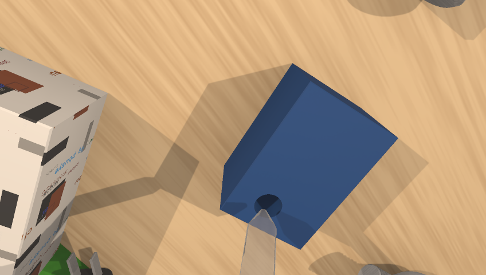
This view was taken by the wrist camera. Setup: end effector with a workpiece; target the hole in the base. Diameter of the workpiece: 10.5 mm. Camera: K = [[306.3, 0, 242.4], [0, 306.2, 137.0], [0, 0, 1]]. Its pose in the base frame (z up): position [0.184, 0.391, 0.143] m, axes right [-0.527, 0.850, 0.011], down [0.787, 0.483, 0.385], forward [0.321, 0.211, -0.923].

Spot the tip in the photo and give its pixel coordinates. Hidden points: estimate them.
(263, 211)
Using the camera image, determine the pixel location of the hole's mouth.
(268, 206)
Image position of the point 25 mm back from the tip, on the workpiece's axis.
(258, 265)
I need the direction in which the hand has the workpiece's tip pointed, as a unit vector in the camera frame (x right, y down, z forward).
[0.12, -0.45, 0.89]
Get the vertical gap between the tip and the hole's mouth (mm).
6.9 mm
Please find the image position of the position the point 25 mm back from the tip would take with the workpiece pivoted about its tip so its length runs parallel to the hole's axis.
(269, 261)
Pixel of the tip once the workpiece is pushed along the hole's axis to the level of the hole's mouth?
(262, 201)
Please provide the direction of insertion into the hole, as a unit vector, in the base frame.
[0.00, 0.00, -1.00]
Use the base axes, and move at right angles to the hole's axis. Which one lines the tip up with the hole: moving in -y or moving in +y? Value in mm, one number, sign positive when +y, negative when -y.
3.4
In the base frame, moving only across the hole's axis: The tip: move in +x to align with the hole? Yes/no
Yes
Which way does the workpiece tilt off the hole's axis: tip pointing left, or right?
Right
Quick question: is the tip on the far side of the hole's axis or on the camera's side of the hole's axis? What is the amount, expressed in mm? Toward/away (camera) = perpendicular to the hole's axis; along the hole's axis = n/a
Camera's side, 2.8 mm
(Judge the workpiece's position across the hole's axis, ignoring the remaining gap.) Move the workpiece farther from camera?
Yes
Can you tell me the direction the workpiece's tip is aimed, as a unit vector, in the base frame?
[-0.13, 0.08, -0.99]
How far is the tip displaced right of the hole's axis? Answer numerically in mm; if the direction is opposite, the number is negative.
-2.2
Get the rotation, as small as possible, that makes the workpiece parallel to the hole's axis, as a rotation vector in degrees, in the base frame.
[-4, -8, 0]
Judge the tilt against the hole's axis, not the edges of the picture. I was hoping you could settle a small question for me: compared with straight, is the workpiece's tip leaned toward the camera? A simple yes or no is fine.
Yes
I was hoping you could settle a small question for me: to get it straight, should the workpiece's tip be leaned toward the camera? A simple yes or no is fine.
No
